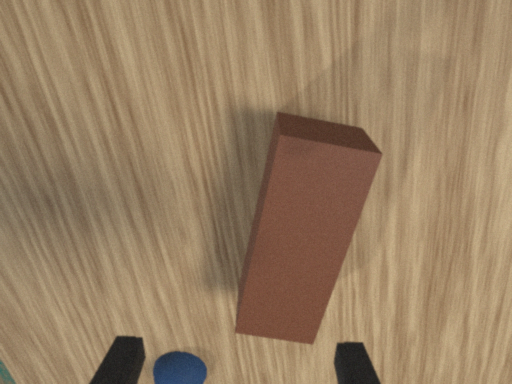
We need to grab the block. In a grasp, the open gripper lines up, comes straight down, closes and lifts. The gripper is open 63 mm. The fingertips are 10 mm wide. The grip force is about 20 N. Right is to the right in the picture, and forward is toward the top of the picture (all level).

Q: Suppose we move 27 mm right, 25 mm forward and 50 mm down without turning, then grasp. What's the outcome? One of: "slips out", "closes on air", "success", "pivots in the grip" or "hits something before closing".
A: closes on air
